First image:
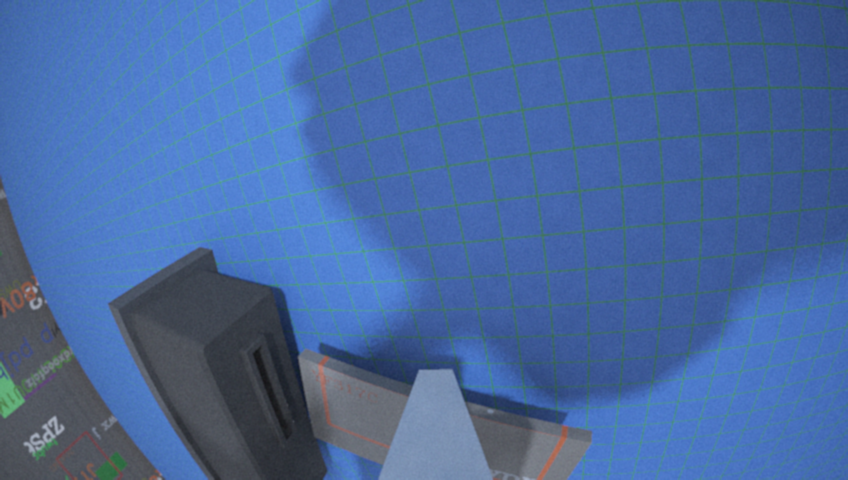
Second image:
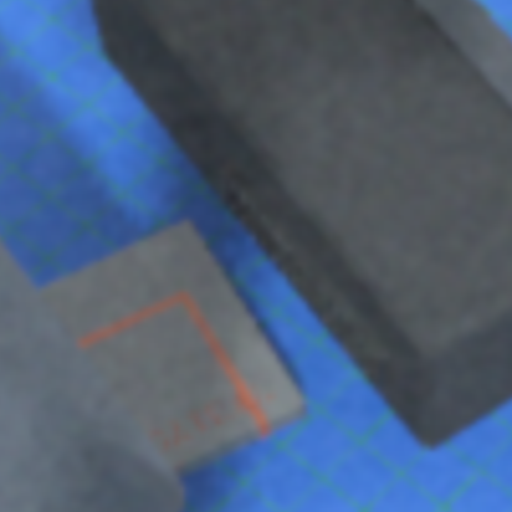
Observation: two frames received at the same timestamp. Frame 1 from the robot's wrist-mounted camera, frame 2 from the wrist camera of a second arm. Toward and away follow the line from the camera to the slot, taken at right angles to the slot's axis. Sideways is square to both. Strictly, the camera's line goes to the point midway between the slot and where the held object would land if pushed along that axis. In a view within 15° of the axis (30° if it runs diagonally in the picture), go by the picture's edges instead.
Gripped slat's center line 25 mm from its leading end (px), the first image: (390, 429)
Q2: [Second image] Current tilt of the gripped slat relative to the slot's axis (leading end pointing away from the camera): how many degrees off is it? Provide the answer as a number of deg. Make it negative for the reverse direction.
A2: -3
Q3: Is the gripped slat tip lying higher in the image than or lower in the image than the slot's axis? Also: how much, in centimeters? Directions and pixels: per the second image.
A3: 0.11 cm lower
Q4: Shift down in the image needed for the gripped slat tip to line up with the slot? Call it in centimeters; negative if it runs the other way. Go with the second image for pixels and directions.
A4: -0.11
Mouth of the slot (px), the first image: (274, 397)
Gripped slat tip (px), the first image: (309, 397)
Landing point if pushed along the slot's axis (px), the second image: (292, 288)
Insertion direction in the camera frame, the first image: [-0.94, -0.12, 0.31]
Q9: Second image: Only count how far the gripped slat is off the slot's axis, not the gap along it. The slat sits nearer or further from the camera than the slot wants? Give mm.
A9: Further, 6.2 mm.
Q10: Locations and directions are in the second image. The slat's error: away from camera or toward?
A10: Away from the camera.
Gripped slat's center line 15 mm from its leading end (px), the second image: (154, 360)
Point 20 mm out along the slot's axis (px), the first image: (335, 420)
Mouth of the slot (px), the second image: (297, 276)
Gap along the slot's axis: 0.77 cm
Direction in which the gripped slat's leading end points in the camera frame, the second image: [0.86, -0.45, 0.23]
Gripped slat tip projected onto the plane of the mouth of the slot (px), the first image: (287, 389)
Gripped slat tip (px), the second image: (247, 315)
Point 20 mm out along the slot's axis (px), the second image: (179, 346)
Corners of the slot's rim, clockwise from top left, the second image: (226, 181), (370, 358), (371, 373), (228, 198)
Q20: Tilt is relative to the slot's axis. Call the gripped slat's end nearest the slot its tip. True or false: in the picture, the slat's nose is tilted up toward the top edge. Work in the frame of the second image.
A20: False
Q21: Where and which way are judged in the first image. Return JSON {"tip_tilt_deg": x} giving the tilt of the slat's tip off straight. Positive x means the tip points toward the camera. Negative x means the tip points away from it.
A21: {"tip_tilt_deg": 5}
